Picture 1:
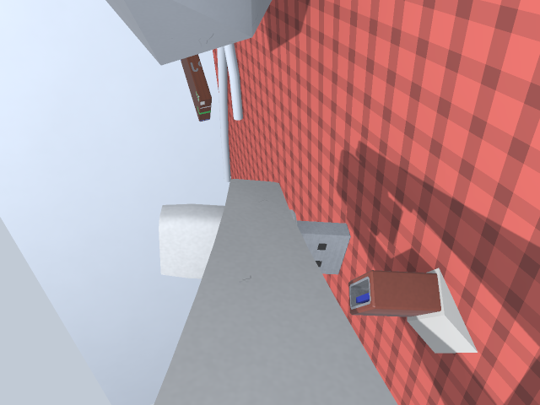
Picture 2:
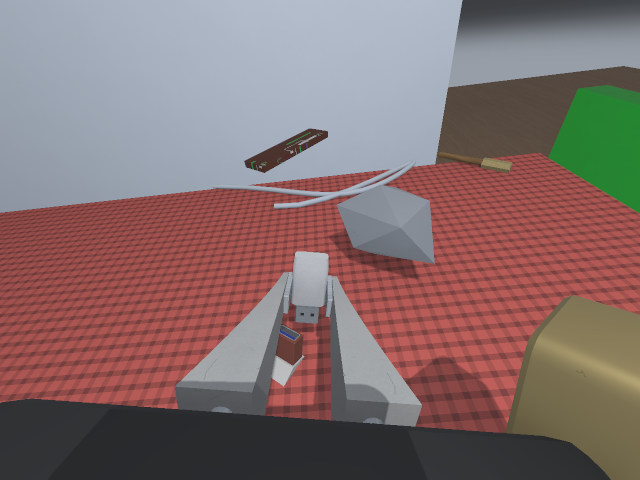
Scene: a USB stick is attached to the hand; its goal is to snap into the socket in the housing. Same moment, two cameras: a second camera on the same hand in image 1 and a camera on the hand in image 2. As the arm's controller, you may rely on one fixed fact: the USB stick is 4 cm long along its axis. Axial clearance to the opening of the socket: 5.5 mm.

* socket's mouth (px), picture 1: [359, 293]
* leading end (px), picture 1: [342, 249]
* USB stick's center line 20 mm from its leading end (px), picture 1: [254, 245]
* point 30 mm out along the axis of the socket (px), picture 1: [230, 288]
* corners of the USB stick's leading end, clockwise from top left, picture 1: [347, 222], [351, 236], [338, 275], [335, 260]
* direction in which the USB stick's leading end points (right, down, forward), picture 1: [0.99, 0.06, 0.13]
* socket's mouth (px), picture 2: [287, 332]
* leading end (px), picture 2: [306, 320]
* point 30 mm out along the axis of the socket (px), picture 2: [290, 284]
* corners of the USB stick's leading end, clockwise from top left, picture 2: [296, 317], [317, 318], [317, 324], [295, 322]
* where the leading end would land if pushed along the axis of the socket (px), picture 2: [306, 328]
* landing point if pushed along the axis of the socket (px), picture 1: [366, 250]
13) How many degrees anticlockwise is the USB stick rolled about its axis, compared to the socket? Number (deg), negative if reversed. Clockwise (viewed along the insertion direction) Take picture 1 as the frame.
32
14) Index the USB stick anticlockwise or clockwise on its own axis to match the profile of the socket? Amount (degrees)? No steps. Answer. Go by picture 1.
32° clockwise
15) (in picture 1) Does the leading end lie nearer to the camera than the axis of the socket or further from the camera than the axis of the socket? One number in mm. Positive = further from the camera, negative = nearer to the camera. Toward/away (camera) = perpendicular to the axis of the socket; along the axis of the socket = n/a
-4
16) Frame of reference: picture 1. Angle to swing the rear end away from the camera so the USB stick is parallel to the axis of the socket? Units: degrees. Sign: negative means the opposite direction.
0
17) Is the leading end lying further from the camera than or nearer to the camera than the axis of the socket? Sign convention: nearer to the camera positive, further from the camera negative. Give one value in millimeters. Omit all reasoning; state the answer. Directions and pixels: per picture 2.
-4
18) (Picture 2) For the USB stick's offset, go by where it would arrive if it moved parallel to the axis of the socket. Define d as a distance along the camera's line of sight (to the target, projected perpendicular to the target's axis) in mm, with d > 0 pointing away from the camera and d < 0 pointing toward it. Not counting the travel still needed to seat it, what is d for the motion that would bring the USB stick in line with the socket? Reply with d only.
-4
